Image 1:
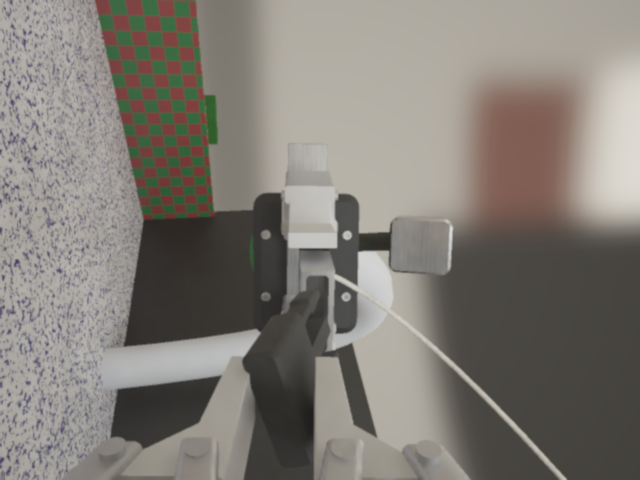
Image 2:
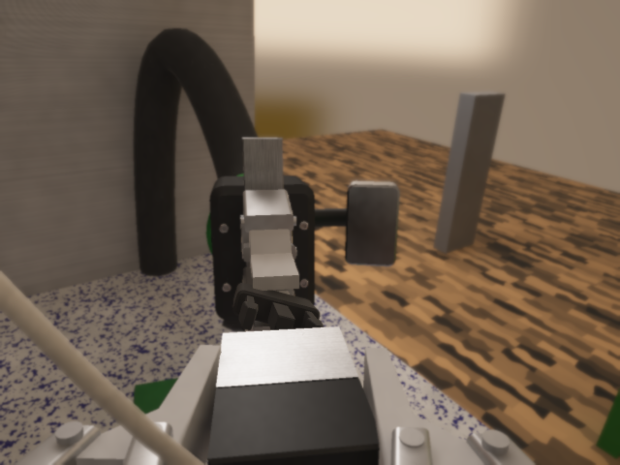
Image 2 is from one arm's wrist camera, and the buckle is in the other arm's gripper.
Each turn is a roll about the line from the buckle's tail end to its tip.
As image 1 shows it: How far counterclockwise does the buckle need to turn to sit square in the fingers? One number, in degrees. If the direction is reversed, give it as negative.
-18
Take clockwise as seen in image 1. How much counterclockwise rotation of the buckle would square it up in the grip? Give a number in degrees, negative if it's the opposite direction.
-18
